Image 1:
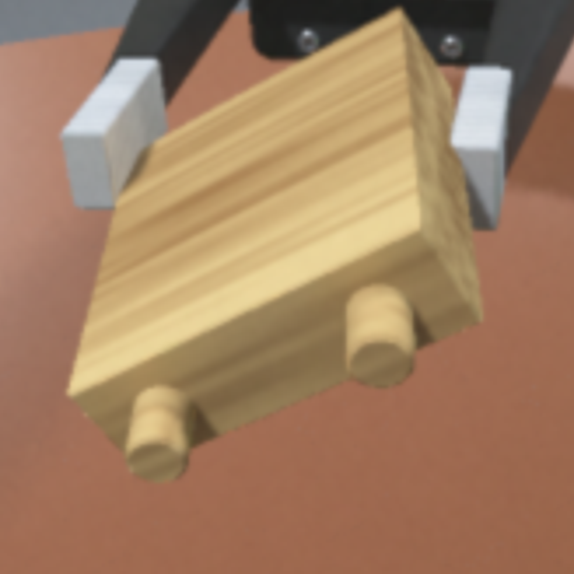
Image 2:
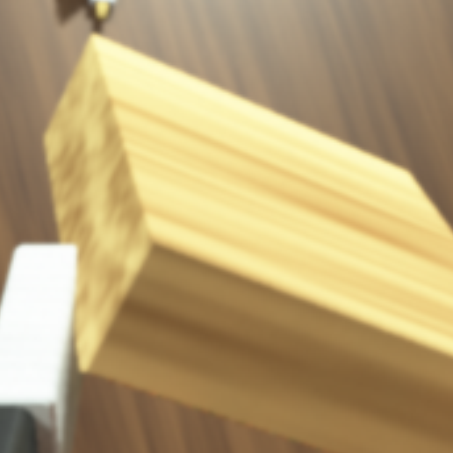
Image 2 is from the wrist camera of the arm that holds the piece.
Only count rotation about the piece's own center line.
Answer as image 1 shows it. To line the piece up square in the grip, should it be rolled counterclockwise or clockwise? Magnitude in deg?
Clockwise, 27 degrees
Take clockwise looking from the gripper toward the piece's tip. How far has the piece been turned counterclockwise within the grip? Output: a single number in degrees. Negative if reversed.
-27
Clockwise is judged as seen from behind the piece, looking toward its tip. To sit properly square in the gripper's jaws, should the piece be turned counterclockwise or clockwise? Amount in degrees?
Counterclockwise, 27 degrees
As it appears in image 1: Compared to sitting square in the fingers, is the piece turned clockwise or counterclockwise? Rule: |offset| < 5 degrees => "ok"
Counterclockwise
